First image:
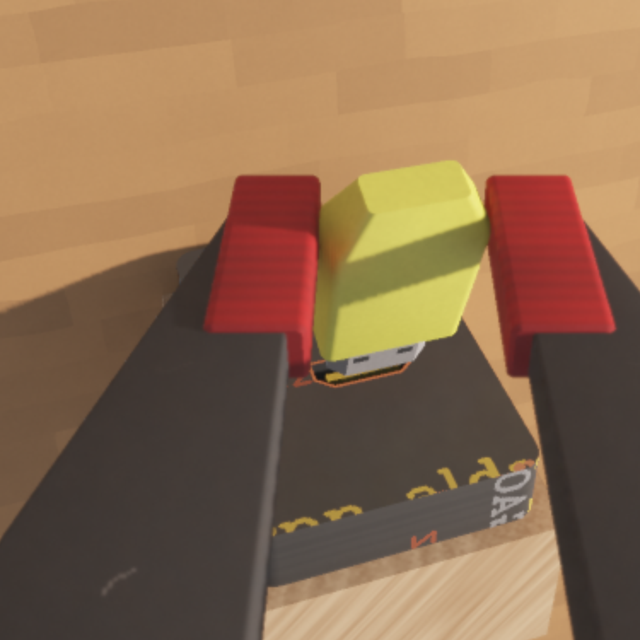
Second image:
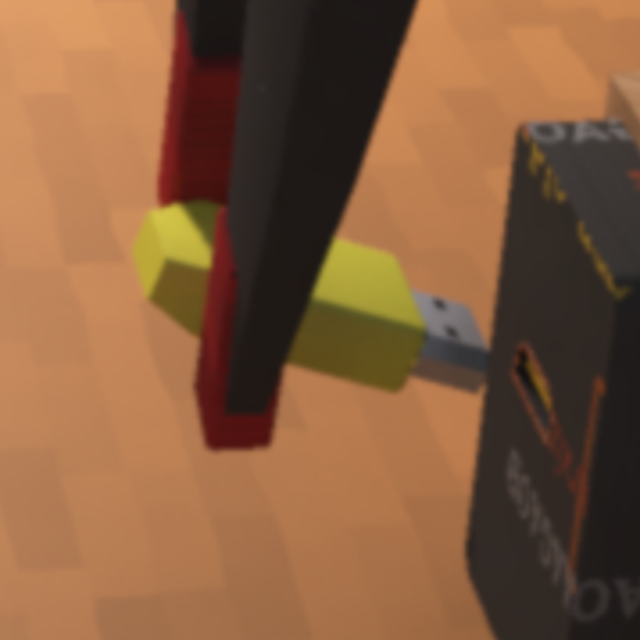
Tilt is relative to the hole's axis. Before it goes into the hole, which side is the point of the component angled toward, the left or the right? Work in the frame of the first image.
It's angled toward the left.
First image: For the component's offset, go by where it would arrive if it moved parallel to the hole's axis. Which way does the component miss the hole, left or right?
right
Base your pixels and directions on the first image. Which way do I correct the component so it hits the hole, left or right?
left
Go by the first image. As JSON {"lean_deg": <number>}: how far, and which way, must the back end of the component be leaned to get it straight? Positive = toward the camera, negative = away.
{"lean_deg": -18}
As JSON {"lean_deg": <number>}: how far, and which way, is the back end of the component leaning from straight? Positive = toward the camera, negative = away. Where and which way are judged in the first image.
{"lean_deg": 18}
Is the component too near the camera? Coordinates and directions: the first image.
Yes
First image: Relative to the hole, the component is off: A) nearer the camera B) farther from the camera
A
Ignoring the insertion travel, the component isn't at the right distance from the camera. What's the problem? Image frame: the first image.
It's too close to the camera.
